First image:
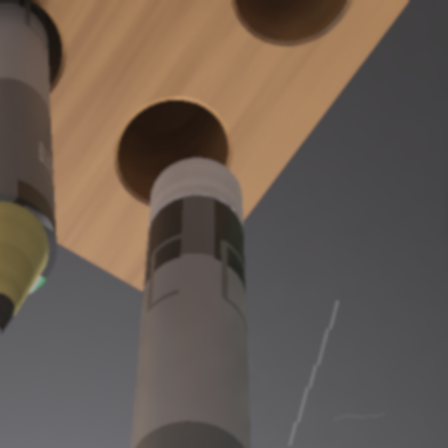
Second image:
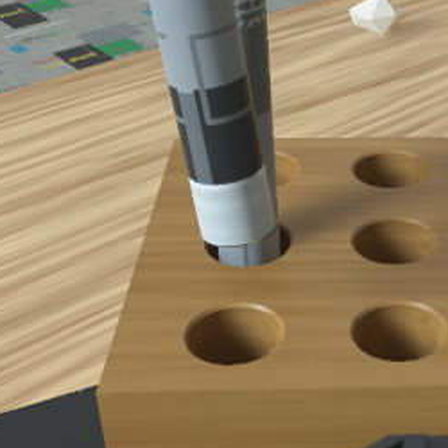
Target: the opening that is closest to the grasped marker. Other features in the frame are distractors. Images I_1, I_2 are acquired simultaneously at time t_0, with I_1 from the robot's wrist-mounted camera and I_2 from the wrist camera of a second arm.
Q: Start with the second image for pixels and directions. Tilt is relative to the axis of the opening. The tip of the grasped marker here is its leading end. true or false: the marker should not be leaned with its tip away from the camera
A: false
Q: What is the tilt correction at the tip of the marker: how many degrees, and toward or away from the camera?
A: 4.1° away from the camera
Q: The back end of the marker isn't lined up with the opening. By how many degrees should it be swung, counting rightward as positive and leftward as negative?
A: +5.9°
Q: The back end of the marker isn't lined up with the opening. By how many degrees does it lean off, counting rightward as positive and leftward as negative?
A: -5.9°
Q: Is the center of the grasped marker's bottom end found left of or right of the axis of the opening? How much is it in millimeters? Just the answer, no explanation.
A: Right, 2.7 mm
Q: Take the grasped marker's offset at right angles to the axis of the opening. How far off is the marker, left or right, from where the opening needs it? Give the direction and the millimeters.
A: 2.7 mm right
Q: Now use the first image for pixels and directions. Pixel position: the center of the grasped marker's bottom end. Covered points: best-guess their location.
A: (196, 197)
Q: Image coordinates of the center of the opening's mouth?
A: (173, 154)
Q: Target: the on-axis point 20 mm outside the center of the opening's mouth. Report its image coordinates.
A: (183, 195)
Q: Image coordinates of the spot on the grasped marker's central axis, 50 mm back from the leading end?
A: (192, 353)
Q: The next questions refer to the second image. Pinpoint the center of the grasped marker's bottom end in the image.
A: (239, 230)
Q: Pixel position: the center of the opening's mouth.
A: (234, 332)
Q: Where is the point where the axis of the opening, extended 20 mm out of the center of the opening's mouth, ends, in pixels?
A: (228, 258)
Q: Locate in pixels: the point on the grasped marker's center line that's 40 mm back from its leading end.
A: (202, 50)
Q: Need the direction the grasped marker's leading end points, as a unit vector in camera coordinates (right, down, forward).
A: [0.08, 0.88, 0.48]
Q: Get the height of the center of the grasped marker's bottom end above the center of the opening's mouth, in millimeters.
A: 26.9 mm
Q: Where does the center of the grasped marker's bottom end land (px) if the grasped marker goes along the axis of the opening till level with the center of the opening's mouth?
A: (247, 332)
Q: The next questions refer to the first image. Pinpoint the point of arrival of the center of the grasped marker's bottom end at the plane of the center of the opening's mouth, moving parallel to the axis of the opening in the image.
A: (181, 142)
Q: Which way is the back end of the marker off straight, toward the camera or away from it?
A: Away from the camera, by 1.9°.
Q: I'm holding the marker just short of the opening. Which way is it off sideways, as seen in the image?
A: Right.
